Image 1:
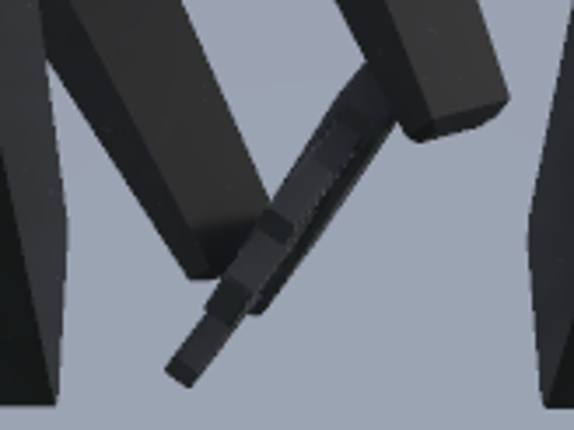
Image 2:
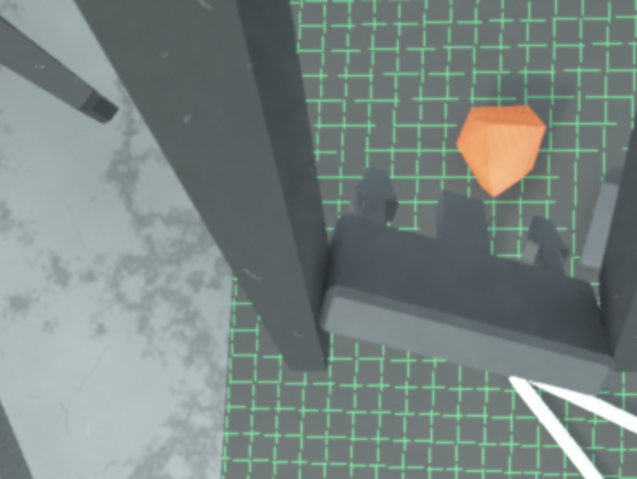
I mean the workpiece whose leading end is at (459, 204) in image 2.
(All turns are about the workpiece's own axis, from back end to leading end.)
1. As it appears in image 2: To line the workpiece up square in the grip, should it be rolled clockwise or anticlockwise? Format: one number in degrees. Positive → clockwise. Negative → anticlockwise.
-18

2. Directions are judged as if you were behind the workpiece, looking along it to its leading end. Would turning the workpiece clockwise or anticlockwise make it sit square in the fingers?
Anticlockwise

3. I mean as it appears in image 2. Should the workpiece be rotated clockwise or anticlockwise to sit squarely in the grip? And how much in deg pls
Anticlockwise, 18°
